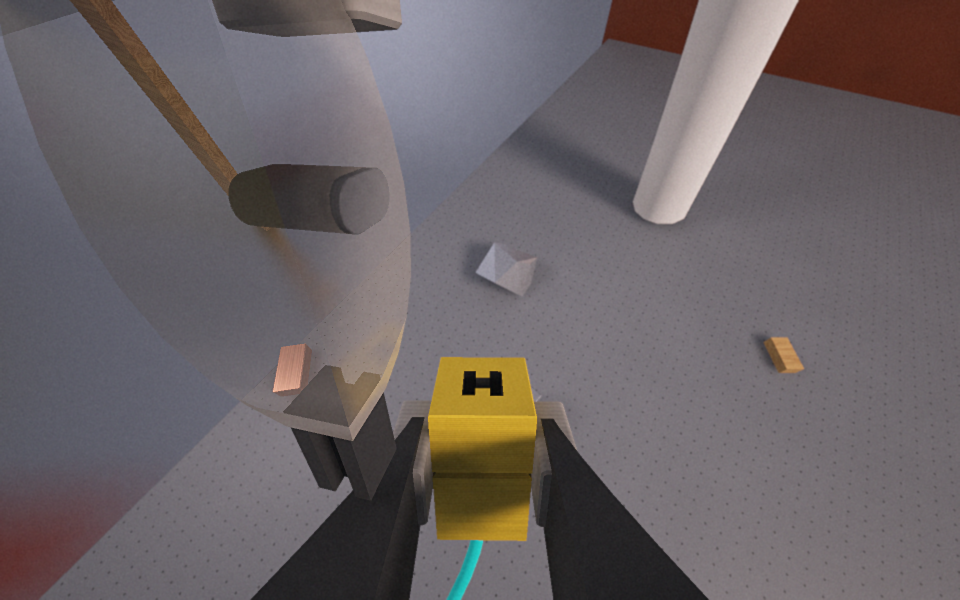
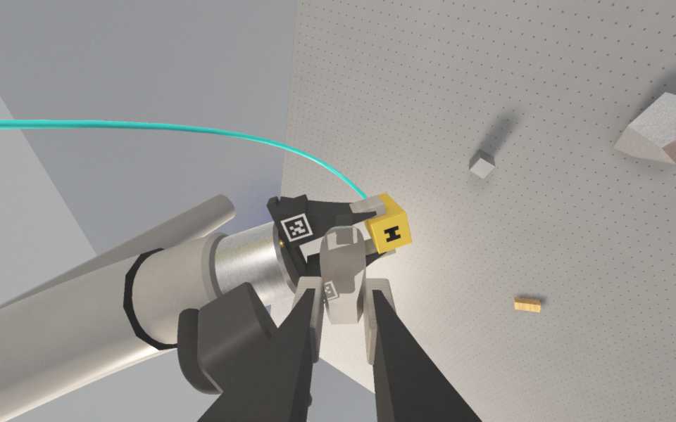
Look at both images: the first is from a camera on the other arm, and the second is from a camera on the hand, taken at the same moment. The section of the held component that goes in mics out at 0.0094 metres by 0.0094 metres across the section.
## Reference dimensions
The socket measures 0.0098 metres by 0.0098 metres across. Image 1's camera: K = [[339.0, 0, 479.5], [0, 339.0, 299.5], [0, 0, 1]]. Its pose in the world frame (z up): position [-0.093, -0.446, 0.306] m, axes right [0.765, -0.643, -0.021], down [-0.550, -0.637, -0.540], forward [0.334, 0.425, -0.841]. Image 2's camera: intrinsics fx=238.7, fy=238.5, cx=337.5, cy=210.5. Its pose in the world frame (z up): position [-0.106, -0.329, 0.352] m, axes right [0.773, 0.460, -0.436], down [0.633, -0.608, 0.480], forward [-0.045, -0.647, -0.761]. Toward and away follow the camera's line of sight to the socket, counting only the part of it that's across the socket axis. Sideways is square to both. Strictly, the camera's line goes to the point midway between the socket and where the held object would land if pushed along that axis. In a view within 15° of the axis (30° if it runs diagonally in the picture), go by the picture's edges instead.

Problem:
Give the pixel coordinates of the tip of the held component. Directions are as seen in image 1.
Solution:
[360, 468]

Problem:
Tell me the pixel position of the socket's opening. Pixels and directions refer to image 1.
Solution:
[482, 382]

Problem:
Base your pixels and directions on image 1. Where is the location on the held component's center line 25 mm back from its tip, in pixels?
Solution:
[323, 360]

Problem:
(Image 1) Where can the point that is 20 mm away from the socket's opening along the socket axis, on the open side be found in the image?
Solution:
[483, 309]

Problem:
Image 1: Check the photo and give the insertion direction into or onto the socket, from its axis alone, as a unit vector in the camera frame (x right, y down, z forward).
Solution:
[0.00, 0.92, 0.39]

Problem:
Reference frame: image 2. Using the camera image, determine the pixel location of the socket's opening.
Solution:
[392, 234]

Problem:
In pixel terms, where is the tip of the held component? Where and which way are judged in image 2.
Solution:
[344, 221]

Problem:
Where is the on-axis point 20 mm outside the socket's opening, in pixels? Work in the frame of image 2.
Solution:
[403, 250]

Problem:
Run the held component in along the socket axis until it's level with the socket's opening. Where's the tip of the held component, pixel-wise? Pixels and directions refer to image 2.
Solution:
[344, 219]

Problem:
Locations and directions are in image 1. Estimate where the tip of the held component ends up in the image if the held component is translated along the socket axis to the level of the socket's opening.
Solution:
[361, 477]

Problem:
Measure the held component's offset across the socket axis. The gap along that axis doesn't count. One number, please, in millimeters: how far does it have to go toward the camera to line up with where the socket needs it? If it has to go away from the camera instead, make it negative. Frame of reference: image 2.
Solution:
-26 mm

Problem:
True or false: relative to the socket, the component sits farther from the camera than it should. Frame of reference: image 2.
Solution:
False

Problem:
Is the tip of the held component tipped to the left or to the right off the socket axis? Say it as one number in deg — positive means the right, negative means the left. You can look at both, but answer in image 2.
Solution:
9

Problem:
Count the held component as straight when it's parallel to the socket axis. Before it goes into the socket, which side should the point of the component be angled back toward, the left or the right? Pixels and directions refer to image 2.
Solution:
It should be angled back toward the left.

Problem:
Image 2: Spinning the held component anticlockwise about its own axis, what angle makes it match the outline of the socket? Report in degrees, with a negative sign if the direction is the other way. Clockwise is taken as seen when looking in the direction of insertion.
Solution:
13

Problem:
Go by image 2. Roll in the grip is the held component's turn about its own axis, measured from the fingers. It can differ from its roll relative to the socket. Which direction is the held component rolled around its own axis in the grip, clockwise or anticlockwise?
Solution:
anticlockwise
